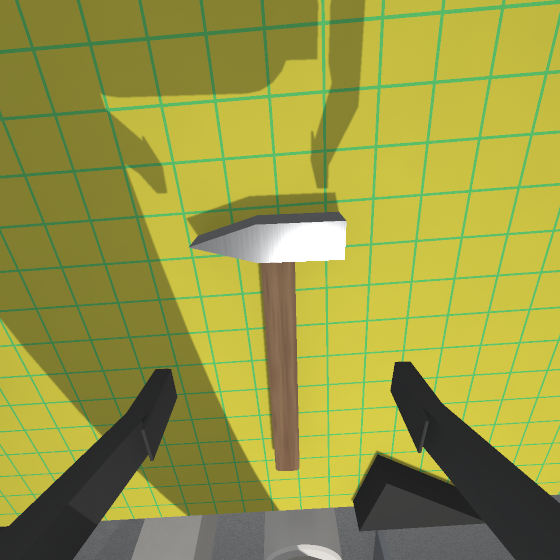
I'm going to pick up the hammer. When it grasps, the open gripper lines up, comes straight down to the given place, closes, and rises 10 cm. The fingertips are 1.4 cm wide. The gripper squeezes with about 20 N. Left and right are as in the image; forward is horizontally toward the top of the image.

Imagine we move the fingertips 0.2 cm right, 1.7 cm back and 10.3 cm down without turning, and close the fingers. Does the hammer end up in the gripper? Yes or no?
Yes

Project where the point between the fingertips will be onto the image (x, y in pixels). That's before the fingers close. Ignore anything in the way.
[282, 292]

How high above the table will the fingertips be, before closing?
0.9 cm

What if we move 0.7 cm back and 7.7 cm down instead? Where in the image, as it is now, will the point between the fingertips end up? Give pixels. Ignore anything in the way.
[280, 298]

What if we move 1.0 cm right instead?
[310, 379]
